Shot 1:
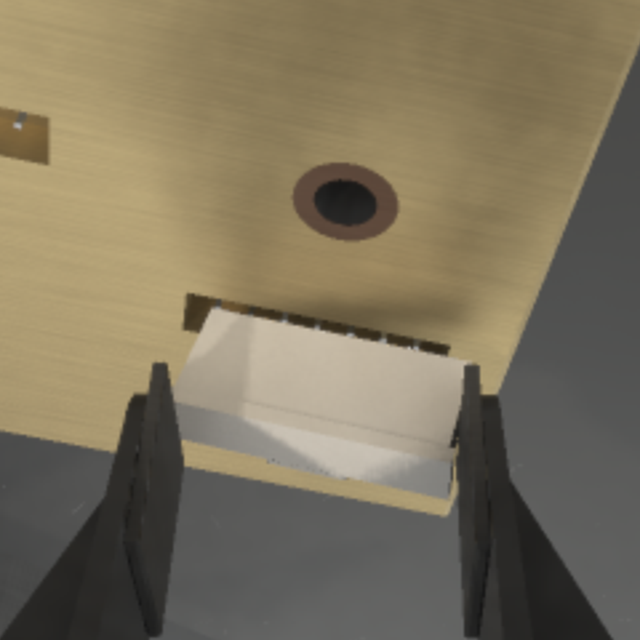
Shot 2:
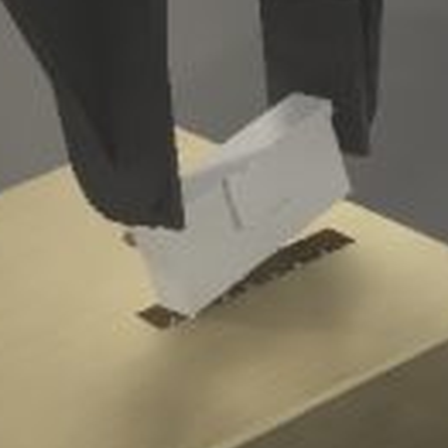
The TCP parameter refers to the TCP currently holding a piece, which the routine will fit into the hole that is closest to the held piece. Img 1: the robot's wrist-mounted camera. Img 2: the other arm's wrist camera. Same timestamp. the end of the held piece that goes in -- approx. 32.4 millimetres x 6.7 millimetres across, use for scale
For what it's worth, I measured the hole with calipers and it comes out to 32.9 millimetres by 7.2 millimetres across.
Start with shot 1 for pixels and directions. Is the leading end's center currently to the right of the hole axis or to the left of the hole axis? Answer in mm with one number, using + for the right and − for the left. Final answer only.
3.4
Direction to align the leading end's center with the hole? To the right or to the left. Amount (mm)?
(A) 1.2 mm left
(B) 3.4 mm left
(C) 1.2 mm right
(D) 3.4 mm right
B
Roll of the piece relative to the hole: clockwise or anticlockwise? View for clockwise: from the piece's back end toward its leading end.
Anticlockwise
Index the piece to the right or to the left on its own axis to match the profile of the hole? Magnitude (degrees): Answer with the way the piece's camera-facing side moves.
10° right
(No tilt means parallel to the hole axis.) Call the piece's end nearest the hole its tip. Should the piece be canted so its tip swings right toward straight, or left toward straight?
Left
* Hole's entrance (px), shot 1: (315, 337)
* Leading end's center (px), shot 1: (340, 350)
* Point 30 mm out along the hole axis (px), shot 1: (275, 549)
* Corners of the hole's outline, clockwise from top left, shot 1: (186, 292), (451, 345), (439, 380), (182, 329)
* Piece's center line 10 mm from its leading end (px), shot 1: (317, 414)
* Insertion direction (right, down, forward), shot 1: [0.11, -0.70, 0.70]
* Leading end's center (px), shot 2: (258, 248)
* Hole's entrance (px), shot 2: (247, 276)
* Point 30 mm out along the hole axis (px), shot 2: (209, 76)
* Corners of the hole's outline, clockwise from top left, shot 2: (134, 314), (327, 226), (357, 240), (160, 330)
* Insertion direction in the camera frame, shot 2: [0.15, 0.83, 0.54]
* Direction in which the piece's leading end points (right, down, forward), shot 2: [0.25, 0.75, 0.61]
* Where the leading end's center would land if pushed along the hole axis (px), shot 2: (261, 264)
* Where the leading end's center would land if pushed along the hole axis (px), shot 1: (343, 335)
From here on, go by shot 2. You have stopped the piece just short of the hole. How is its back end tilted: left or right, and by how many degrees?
Left, 7°
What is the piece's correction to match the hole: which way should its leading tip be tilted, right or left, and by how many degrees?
Left, 7 degrees
